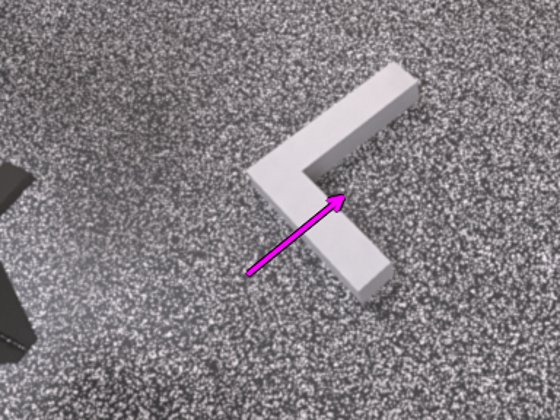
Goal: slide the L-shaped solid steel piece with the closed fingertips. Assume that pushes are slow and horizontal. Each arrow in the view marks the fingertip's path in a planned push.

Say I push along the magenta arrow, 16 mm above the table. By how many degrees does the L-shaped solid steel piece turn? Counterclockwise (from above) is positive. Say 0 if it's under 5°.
15

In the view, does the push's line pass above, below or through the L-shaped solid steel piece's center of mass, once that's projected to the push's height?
Below it

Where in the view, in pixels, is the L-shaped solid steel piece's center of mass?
[335, 172]

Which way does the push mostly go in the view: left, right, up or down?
right
